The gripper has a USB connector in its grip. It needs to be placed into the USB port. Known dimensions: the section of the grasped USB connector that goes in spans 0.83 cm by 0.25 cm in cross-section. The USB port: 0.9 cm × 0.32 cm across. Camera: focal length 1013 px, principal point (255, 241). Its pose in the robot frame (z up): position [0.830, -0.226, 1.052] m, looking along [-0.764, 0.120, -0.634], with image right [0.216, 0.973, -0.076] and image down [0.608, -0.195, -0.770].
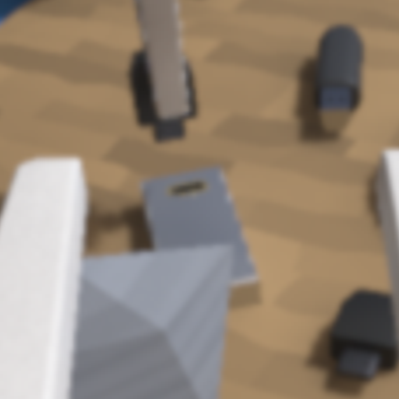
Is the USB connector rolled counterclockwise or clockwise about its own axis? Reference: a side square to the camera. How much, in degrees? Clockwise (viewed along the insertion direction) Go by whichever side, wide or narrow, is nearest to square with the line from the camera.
Can't tell exactly from this view: probably between 33° clockwise and 11° counterclockwise. I'd look again from closer, or from another side.

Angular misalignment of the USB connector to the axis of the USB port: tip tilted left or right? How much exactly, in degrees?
Unclear from this view: probably between 23° left and 9° right. I'd look again from closer, or from another side.

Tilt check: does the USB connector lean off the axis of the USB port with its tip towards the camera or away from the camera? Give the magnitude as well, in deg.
Can't tell exactly from this view: somewhere between 11° towards and 22° away. A closer look or another angle would help.

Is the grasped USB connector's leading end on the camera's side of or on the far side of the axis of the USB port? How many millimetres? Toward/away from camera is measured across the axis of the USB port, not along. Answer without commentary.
far side, 1.0 mm

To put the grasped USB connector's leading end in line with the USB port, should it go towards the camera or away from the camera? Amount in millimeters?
towards, 1.0 mm

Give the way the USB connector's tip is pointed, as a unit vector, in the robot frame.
[0.02, 0.00, -1.00]

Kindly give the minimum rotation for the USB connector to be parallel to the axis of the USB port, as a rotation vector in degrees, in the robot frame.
[0, 1, 0]

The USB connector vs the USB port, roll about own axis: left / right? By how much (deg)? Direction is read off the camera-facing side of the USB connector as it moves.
Can't tell exactly from this view: probably between 16° left and 28° right. I'd look again from closer, or from another side.

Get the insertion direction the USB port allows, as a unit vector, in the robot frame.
[0.00, 0.00, -1.00]

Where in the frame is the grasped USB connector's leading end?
(170, 139)

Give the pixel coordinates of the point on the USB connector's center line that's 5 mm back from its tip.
(167, 122)

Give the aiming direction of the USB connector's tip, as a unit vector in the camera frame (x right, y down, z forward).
[0.08, 0.78, 0.62]

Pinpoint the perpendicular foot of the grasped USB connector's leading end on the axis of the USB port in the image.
(180, 139)

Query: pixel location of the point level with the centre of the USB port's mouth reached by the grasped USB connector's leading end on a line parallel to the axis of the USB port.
(177, 187)

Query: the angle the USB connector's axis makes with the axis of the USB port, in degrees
1°
